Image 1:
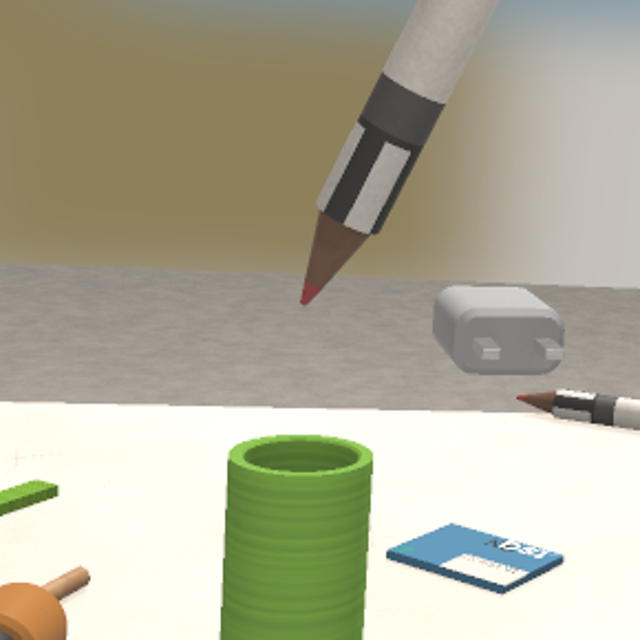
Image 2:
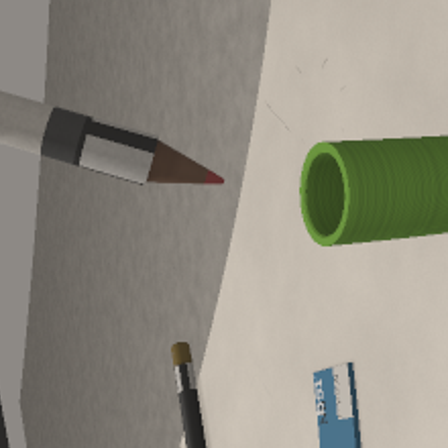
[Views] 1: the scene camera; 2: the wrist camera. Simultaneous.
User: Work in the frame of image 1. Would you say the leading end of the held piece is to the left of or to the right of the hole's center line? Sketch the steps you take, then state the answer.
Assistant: Leading end at (303, 304), hole at (301, 454)
Gap along the axis ≈ 22.3 mm
Pushed straight in, it lands at (295, 463)
Its miss has a component of 5.9 px to the left
Scale that way ≈ 7.34 px/mm
Offset = 5.9 / 7.34 = 0.8 mm
Final answer: Left
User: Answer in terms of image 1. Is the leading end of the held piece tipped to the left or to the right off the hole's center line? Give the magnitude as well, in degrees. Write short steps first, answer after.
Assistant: Leading end at (303, 304)
30 mm back along its center line: (402, 110)
If it were straight, that would be at (314, 83)
The difference has a component of 88.2 px to the right
At about 7.64 px/mm, that's 88.2 / 7.64 = 11.5 mm
Its rear end leans asin(11.5 / 30) = 23° that way, so its leading end points to the left
Final answer: Left, 23°
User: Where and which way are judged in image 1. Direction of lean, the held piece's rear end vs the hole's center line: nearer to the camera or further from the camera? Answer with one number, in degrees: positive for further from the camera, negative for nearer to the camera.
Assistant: -9
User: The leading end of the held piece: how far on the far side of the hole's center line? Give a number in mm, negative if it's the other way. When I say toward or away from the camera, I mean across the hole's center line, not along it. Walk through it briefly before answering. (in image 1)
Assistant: Image 1: leading end at (303, 304), hole at (301, 454)
Image 2: leading end at (223, 181), hole at (323, 194)
Let g be the gap along the axis, d the offset away from image 1's camera, and s the offset to the right in image 1
s ≈ -0.8 mm
In image 1 it looks 20.1 mm out along the axis: 0.96 g + 0.29 d = 20.1
In image 2 it looks -3.3 mm across the axis (down is positive): 0.86 d - 0.51 s = -3.3
Solving: g = 22.2 mm, d = -4.3 mm
Final answer: -4.3
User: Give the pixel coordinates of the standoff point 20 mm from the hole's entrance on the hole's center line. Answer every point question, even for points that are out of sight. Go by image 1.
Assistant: (308, 314)
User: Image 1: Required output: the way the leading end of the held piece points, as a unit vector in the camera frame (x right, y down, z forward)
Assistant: [-0.47, 0.87, 0.16]
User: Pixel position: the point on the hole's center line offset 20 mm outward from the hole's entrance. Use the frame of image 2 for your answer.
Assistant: (229, 199)
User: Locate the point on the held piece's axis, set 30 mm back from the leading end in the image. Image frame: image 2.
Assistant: (67, 136)
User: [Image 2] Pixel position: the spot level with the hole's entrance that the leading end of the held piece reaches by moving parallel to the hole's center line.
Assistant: (329, 175)
